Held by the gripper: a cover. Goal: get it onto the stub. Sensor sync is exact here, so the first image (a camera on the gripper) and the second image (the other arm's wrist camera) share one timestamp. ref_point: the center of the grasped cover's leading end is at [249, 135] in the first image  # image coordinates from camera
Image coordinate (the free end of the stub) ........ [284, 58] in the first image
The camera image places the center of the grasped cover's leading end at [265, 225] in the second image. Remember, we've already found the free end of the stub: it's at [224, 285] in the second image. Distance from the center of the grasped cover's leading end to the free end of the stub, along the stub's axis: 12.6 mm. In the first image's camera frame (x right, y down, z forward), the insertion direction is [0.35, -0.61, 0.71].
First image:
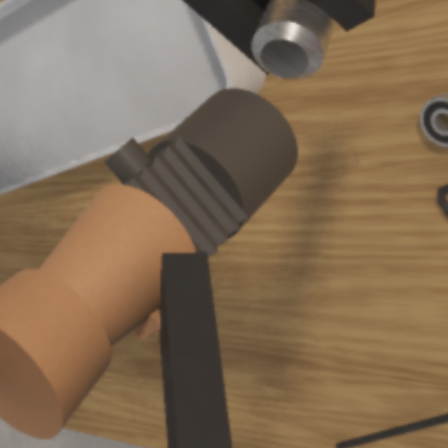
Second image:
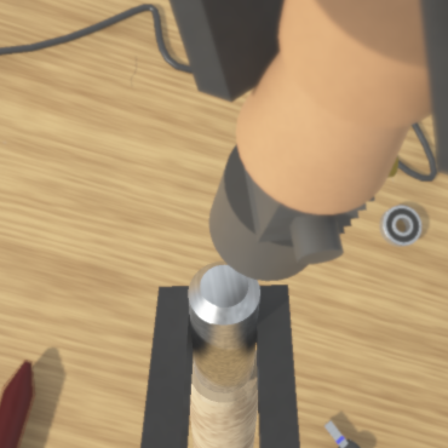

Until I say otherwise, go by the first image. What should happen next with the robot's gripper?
Tilt the cover's rear end 17° right, pivoting on its leading end. Shift the cover 1 mm right and 7 mm closer to the camera. Then guide it straight on.
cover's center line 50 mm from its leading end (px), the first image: [43, 338]
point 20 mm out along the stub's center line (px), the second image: [224, 213]
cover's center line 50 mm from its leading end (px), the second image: [381, 25]
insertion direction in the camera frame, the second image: [-0.03, 0.65, 0.76]
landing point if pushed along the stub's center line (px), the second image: [261, 268]
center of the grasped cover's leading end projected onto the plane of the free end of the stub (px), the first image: [268, 87]
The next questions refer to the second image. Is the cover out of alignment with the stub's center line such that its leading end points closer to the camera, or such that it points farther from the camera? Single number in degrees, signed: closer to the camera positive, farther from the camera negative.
-14
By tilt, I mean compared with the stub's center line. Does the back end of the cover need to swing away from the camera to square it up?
Yes
